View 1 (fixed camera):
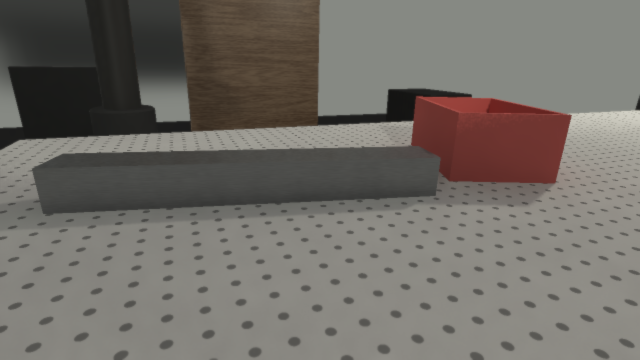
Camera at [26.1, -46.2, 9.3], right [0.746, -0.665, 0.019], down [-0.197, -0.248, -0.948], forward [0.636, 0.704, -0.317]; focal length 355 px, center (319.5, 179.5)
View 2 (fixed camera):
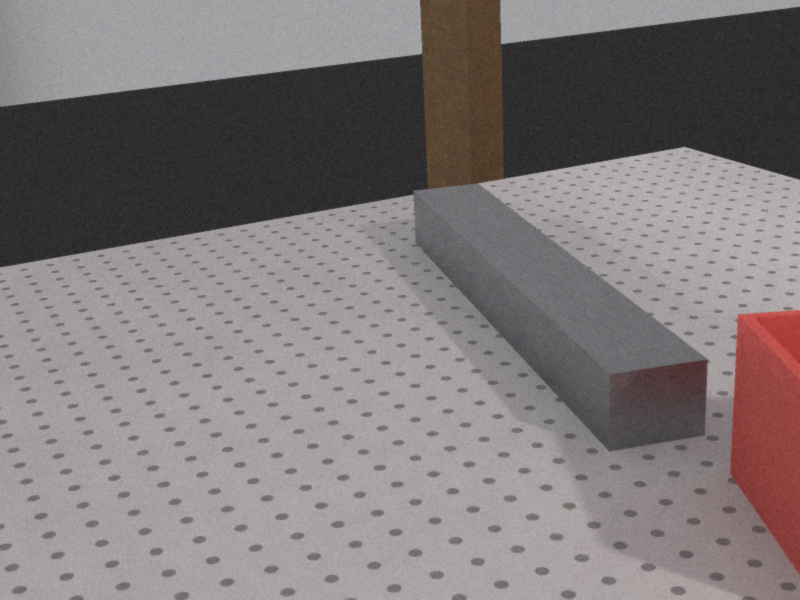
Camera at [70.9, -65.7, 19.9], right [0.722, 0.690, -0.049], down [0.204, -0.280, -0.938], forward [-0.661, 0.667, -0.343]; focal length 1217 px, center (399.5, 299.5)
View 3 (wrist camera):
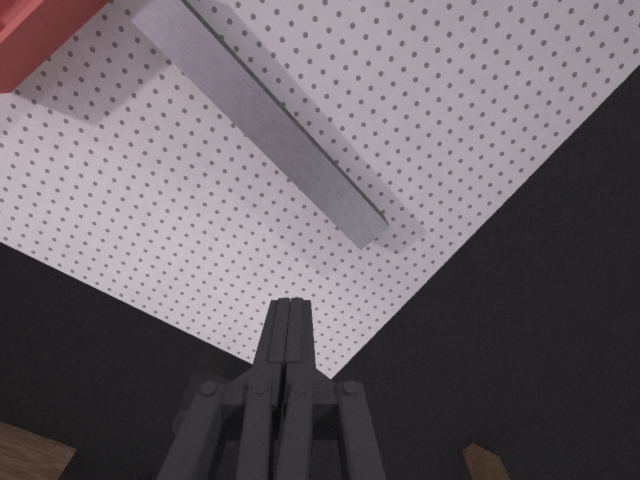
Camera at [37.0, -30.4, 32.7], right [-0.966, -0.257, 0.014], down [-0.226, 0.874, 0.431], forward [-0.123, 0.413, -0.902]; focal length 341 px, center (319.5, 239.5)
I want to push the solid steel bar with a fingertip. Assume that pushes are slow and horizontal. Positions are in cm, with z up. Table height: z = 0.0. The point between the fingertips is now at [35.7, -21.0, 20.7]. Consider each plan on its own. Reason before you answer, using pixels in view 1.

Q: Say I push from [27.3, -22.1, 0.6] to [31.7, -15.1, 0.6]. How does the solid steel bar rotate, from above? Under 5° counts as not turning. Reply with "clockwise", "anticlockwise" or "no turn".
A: Center of mass: [256, 175]
Path: [55, 215] to [109, 173]
Looking along the push, its line passes 11.5 cm left of the center of mass.
Pushing on the left turns it clockwise.
Answer: clockwise

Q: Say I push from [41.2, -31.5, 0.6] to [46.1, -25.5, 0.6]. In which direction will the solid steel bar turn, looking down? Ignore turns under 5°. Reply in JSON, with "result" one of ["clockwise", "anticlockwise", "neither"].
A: Center of mass: [256, 175]
Path: [340, 205] to [331, 170]
Looking along the push, its line passes 5.7 cm right of the center of mass.
Pushing on the right turns it counterclockwise.
Answer: {"result": "anticlockwise"}

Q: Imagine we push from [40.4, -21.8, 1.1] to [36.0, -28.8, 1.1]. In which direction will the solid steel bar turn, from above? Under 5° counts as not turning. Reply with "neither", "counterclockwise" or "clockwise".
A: Center of mass: [256, 175]
Path: [249, 166] to [247, 205]
Looking along the push, its line passes 0.5 cm right of the center of mass.
Pushing on the right turns it counterclockwise.
Answer: counterclockwise

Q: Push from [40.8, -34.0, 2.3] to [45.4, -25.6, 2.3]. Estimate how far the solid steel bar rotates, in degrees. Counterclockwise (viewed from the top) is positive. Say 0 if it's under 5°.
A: Center of mass: [256, 175]
Path: [367, 192] to [326, 151]
Looking along the push, its line passes 5.9 cm right of the center of mass.
Pushing on the right turns it counterclockwise.
Answer: 24
